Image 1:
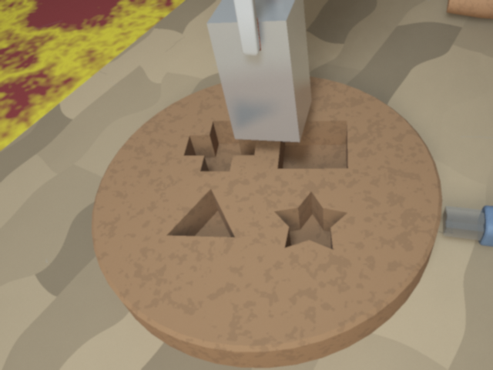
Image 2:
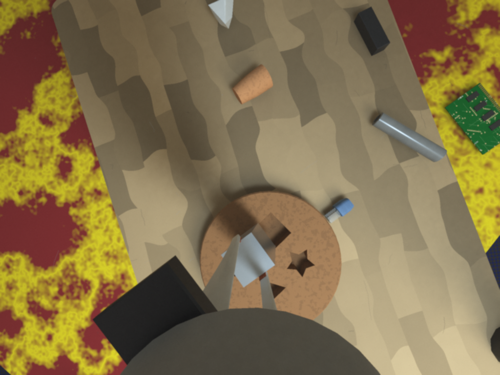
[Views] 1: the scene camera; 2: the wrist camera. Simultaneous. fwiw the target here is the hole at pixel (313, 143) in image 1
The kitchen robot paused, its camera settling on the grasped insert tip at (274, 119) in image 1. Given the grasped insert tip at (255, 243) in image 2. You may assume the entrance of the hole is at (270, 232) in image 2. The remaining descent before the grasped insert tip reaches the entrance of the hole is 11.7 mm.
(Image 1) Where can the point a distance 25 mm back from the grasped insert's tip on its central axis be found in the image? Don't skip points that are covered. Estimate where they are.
(267, 75)
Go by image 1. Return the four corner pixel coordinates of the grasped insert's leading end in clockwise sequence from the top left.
(251, 99), (311, 100), (299, 142), (234, 138)
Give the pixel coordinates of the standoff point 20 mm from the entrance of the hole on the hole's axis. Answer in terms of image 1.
(312, 113)
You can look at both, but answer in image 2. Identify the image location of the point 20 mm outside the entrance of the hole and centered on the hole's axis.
(271, 236)
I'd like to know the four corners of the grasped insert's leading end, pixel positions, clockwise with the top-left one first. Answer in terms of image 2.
(235, 239), (258, 222), (275, 246), (252, 263)
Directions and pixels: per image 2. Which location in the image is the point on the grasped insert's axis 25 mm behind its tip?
(252, 248)
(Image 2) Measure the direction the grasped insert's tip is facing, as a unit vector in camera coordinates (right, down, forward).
[0.13, 0.04, 0.99]
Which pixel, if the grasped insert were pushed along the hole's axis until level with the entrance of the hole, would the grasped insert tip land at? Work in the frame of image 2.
(255, 240)
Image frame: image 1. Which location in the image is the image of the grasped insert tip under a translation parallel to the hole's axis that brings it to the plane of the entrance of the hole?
(276, 136)
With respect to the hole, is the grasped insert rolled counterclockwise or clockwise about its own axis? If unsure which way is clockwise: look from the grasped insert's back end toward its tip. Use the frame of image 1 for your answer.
clockwise
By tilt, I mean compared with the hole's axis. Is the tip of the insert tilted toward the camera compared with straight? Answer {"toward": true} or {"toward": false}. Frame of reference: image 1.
{"toward": true}
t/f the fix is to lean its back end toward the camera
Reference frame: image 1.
true
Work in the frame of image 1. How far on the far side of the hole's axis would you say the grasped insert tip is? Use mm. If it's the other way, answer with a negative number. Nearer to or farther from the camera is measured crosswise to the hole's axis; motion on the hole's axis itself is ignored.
8
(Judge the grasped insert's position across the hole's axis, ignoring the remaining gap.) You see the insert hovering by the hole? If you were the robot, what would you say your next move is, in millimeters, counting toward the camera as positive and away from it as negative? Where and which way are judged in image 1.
+8 mm
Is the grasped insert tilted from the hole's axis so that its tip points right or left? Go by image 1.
right
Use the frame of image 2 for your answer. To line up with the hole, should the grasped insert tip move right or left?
right
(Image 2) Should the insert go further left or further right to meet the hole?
right
